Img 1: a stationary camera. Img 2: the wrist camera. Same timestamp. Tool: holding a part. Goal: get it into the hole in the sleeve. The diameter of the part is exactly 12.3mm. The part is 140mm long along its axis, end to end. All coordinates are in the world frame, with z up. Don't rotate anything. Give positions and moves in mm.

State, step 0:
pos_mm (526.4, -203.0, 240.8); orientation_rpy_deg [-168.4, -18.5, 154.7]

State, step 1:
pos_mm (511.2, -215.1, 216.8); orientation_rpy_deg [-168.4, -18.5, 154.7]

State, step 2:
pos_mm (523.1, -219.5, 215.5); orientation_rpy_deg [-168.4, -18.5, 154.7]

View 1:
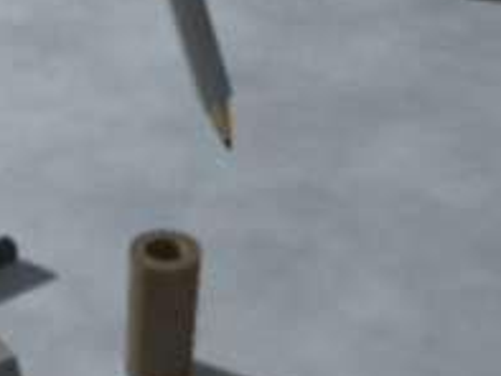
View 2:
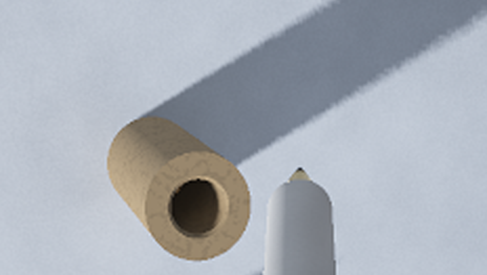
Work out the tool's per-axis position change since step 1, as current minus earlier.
(11.9, -4.4, -1.3)
